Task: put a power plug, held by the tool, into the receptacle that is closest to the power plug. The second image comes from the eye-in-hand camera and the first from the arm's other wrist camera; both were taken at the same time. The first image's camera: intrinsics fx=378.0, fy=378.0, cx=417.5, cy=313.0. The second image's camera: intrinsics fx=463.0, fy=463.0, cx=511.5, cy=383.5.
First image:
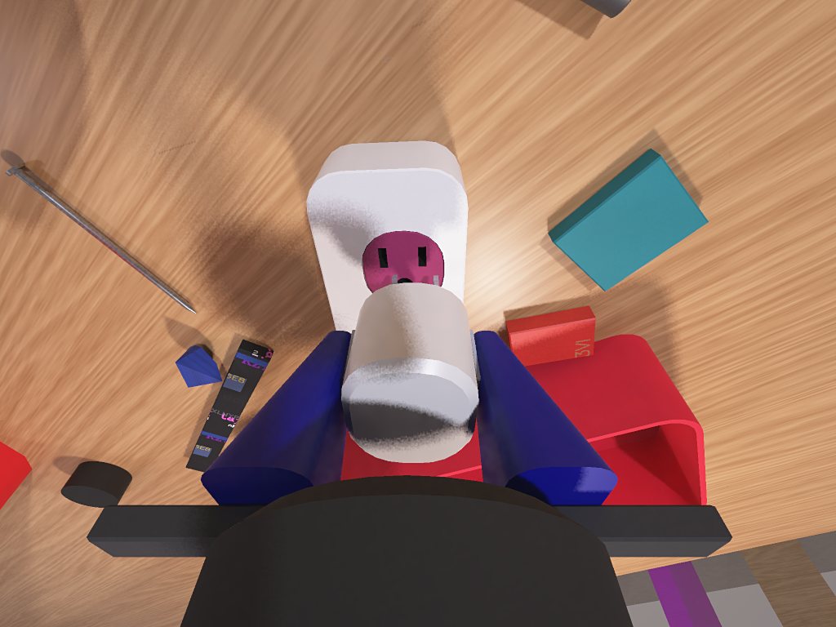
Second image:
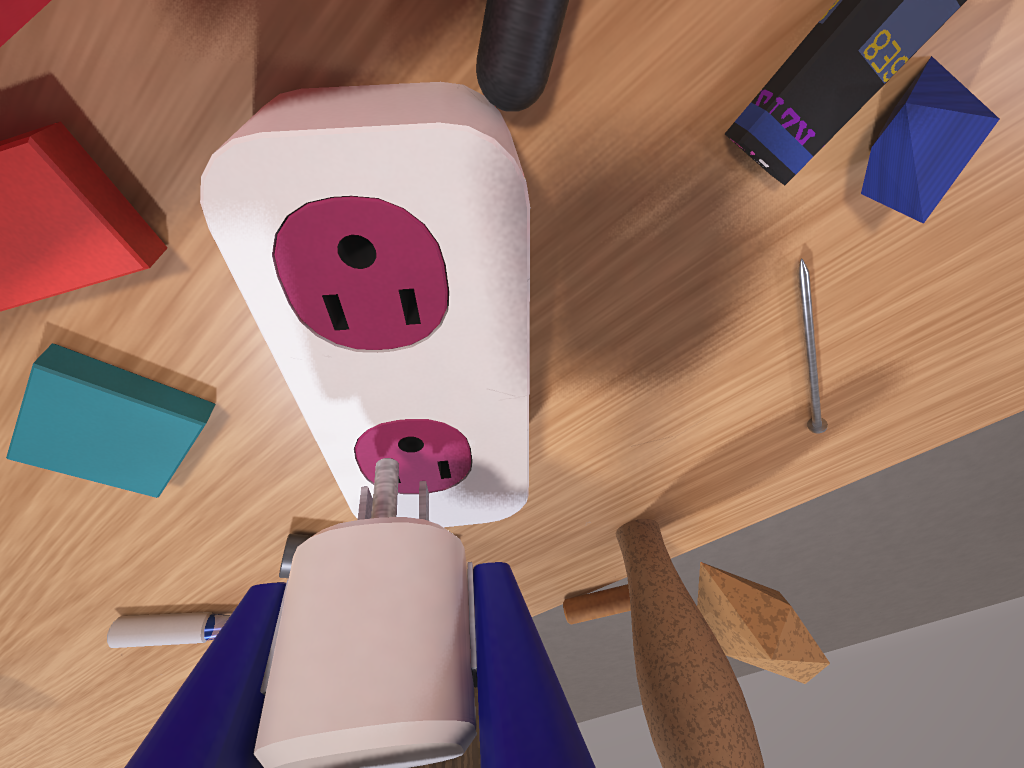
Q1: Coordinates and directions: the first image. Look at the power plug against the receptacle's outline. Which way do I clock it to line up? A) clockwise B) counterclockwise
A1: B
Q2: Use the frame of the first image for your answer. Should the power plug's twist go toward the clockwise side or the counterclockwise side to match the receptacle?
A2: counterclockwise
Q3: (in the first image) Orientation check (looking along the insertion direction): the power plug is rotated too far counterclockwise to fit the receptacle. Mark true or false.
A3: False
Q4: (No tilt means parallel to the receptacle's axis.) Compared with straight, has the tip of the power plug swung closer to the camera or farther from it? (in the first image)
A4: farther
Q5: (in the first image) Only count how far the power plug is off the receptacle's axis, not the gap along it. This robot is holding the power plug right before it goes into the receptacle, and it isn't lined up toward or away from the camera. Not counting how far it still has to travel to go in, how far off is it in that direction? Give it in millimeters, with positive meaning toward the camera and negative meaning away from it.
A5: -4.4 mm
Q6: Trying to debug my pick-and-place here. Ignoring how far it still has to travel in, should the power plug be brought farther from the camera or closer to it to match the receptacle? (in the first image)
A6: Closer
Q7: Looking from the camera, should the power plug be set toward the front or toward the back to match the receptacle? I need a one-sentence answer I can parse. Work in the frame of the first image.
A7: It should be set toward the front.
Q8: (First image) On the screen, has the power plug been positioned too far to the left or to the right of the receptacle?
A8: It has been positioned too far to the right.
